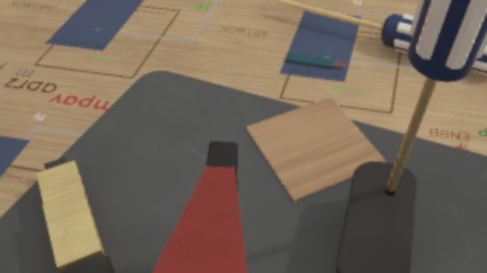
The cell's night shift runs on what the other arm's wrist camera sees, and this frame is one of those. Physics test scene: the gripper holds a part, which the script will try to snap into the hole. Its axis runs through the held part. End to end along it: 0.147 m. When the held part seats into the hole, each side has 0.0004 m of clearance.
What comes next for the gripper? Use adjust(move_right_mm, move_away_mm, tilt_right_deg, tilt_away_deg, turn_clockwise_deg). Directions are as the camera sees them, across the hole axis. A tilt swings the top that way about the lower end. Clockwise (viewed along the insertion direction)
adjust(0.0, -1.6, -7, 8, 11)
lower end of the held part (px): (390, 188)
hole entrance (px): (390, 191)
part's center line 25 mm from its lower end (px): (403, 153)
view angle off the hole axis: 41 deg
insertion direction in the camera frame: [-0.01, 0.75, 0.66]
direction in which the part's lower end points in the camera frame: [-0.10, 0.63, 0.77]
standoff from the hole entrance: 0 mm
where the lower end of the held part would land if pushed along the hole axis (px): (390, 188)
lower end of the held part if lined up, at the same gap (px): (390, 191)
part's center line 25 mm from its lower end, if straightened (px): (396, 145)
